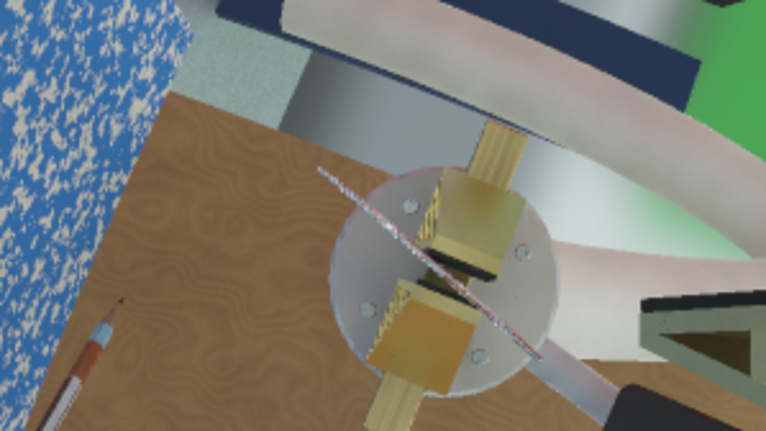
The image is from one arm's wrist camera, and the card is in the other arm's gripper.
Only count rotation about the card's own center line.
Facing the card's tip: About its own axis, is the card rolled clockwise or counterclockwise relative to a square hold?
clockwise

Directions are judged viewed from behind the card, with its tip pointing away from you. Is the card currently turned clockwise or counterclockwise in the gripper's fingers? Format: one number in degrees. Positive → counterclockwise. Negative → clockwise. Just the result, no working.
19

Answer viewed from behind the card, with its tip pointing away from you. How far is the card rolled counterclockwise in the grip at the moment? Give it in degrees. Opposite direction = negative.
19
